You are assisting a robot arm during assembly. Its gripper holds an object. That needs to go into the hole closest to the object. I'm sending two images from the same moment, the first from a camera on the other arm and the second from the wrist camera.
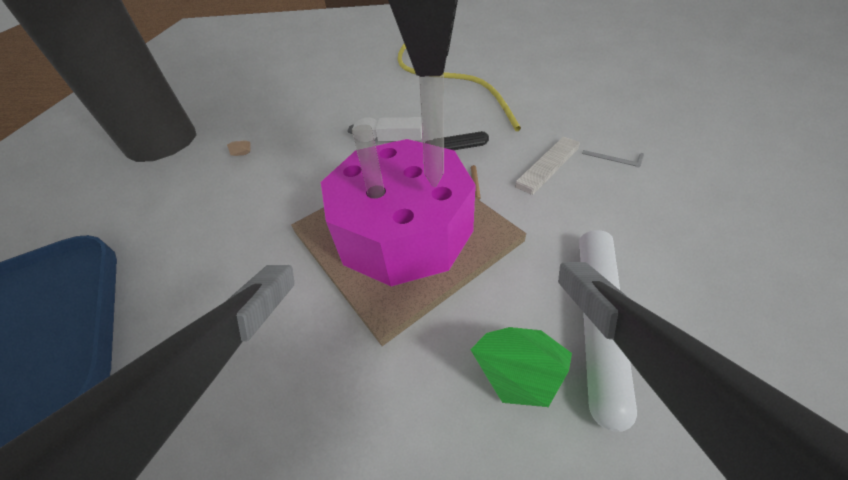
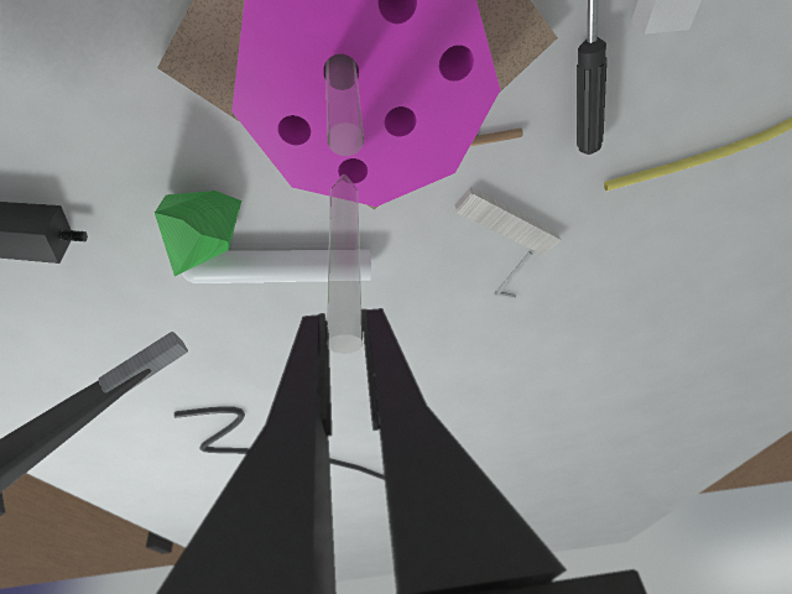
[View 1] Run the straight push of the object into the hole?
Not yet. Swing the object's rear end 2° away from the camera, pivoting on its tip. Shift the object 4.2 mm right and 3.1 mm away from the camera. Then push it straight in.
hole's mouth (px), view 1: (441, 193)
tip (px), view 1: (434, 185)
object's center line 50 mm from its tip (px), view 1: (432, 105)
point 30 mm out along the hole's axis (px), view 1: (439, 150)
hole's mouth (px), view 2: (353, 171)
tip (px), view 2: (344, 177)
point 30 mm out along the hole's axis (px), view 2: (356, 218)
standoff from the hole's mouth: 8.9 mm
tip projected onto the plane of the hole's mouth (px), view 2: (343, 164)
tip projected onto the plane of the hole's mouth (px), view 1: (434, 197)
